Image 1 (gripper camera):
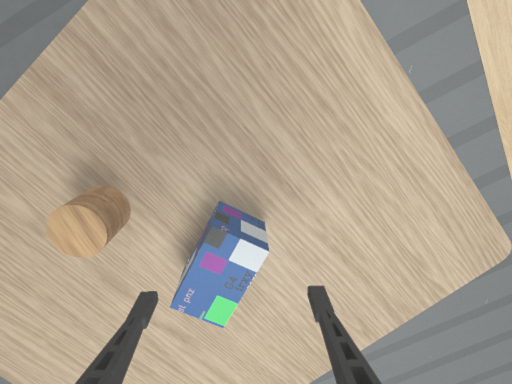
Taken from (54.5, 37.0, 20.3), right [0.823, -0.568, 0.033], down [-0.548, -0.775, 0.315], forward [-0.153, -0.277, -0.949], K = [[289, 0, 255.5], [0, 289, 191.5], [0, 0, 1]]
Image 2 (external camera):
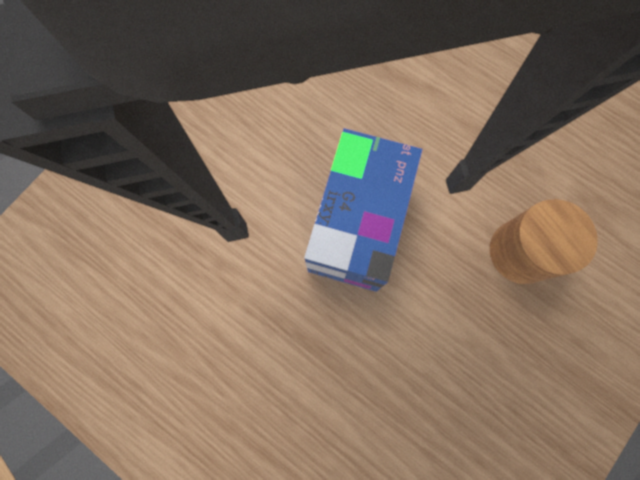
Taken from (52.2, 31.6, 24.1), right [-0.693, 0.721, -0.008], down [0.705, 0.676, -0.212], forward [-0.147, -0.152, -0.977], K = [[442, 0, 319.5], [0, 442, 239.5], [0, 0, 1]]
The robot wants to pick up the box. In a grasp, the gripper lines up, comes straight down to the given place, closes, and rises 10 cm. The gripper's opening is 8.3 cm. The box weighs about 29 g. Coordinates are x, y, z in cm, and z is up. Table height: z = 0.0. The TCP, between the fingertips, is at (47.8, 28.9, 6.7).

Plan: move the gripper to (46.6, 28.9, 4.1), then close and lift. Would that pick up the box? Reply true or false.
true

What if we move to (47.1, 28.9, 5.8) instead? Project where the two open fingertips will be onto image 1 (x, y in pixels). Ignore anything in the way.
(152, 291) and (293, 287)

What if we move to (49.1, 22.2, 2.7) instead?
(246, 312) and (357, 308)
